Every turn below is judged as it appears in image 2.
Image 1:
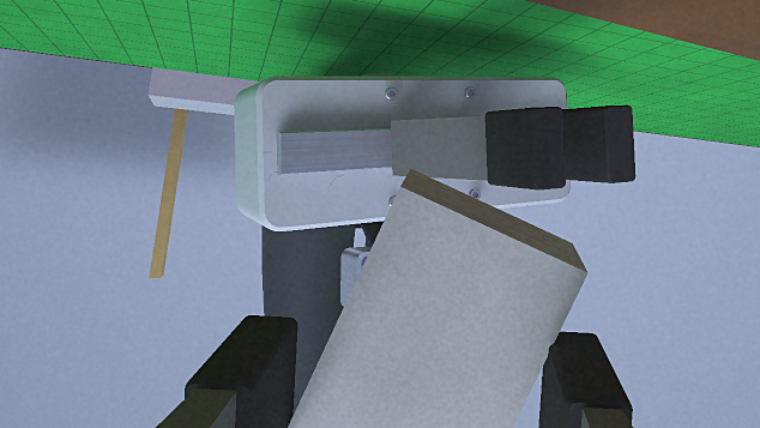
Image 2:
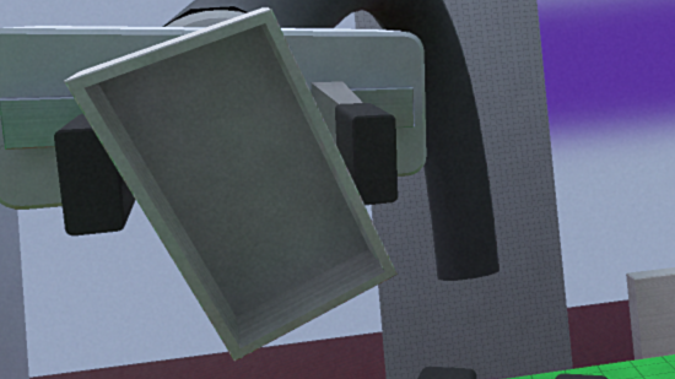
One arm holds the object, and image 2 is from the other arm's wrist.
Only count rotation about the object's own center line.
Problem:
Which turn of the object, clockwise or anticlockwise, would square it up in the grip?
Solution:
clockwise

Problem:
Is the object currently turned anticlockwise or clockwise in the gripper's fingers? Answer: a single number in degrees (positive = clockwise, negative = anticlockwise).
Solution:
-21
